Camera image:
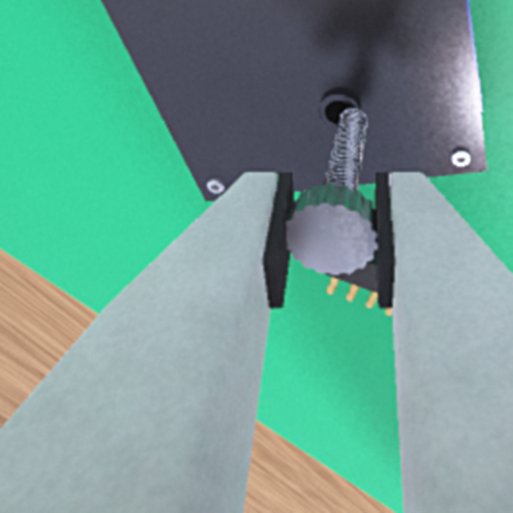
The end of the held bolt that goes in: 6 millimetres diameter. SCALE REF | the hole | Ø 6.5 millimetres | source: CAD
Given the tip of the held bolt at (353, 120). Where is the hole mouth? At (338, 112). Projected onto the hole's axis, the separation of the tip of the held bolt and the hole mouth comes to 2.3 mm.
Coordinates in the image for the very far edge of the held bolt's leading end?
(351, 131)
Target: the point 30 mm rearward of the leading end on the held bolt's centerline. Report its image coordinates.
(335, 213)
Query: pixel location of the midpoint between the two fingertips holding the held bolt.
(334, 194)
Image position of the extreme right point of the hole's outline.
(353, 115)
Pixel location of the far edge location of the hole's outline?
(336, 124)
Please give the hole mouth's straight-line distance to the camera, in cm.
11.1 cm
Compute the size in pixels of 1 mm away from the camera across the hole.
3.8
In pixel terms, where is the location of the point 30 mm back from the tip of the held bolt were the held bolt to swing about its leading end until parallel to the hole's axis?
(335, 225)
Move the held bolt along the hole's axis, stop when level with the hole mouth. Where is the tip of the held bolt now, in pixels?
(354, 113)
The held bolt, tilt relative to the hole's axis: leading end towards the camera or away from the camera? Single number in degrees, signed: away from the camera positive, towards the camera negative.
5
